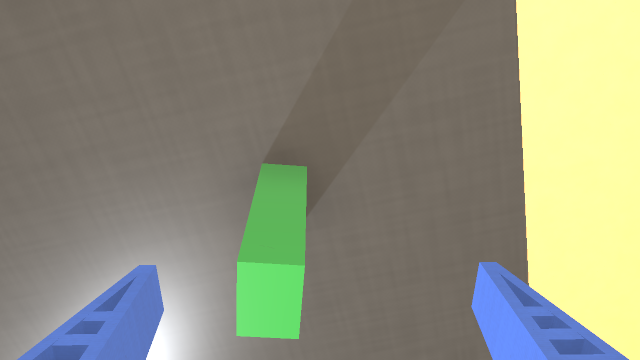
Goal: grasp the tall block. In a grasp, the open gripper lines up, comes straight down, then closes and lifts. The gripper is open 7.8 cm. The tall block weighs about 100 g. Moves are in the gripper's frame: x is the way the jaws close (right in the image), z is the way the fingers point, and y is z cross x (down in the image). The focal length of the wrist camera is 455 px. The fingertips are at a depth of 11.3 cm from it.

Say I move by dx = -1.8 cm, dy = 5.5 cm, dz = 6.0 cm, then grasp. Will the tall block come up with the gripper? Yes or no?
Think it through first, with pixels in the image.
Open fingertips: [178, 303] and [366, 301]
Their height above the table: 10.6 cm
Way in: clear.
Between the pads: nothing. They close 0.3 cm short of it.
Answer: No
